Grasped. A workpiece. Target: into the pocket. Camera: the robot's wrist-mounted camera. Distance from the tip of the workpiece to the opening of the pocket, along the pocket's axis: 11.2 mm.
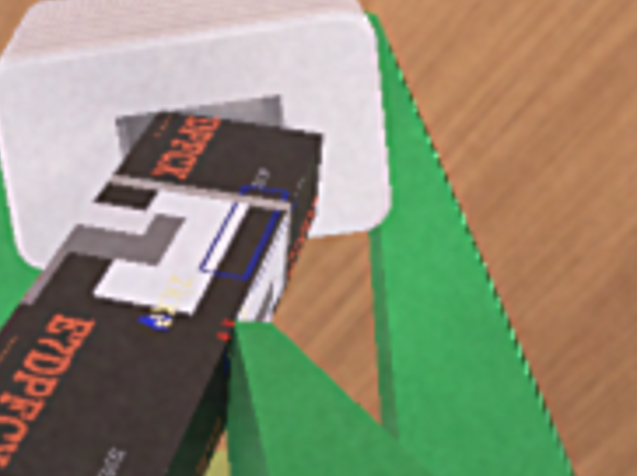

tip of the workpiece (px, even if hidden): (239, 160)
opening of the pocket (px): (203, 152)
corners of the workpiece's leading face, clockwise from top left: (166, 113), (318, 135), (311, 207), (164, 184)
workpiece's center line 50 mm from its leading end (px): (101, 403)
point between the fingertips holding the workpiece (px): (90, 371)
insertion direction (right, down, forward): [0.09, -0.35, 0.93]
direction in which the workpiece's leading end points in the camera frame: [0.34, -0.47, 0.81]
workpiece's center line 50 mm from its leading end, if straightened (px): (256, 339)
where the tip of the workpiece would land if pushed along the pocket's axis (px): (236, 133)
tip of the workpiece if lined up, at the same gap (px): (204, 180)
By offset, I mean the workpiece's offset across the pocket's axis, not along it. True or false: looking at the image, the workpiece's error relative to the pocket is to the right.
True
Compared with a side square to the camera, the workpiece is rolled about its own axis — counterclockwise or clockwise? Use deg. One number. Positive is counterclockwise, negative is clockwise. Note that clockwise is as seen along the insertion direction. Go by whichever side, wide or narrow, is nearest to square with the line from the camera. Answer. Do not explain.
23.0
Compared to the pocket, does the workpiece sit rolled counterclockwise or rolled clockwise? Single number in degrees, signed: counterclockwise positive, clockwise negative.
-11.2
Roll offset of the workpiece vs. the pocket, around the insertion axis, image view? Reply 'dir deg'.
cw 11.2
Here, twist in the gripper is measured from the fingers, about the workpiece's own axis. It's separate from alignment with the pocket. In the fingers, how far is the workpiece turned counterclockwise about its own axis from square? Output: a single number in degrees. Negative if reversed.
0.5
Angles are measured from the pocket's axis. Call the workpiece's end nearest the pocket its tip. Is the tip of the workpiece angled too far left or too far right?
Too far right
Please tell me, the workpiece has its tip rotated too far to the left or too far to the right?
Too far to the right.
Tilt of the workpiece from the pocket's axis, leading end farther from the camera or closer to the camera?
closer
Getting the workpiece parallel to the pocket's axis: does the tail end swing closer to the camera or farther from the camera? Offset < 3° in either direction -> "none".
closer
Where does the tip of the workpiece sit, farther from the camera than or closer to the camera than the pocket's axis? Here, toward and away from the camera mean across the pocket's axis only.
closer
